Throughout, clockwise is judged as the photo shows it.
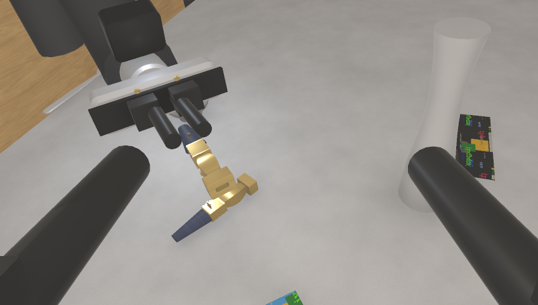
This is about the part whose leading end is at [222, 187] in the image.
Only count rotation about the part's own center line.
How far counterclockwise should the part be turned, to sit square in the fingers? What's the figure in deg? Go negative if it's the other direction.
-5
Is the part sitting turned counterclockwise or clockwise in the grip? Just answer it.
counterclockwise
